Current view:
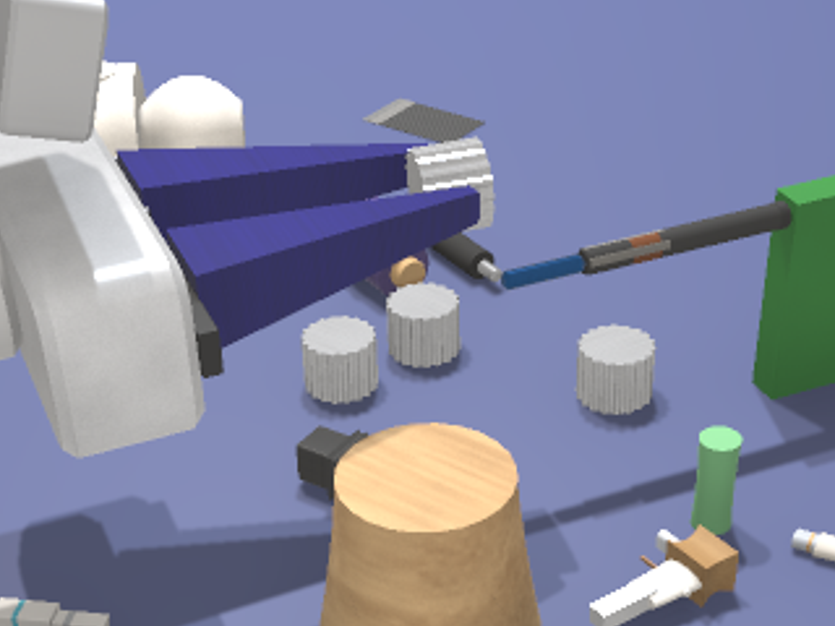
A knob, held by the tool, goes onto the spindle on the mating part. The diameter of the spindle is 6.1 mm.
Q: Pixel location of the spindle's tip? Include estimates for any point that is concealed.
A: x=502, y=281

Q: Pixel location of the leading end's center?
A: x=482, y=182

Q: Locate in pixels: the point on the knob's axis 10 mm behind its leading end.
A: x=449, y=188

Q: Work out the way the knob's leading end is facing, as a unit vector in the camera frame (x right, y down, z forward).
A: [0.97, -0.19, 0.12]

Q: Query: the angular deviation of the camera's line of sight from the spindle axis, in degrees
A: 68

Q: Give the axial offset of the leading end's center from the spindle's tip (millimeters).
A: 4

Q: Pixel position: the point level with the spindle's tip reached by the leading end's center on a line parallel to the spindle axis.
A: x=494, y=179

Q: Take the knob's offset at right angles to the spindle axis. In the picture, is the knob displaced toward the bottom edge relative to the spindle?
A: No

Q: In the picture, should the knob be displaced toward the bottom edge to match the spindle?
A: Yes

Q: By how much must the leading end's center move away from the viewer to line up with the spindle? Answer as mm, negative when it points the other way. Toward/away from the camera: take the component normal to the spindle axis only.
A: +10

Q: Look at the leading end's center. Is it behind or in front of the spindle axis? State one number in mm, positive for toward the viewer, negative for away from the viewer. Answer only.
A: +10

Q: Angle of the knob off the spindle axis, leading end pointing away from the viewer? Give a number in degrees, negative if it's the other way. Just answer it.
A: -9
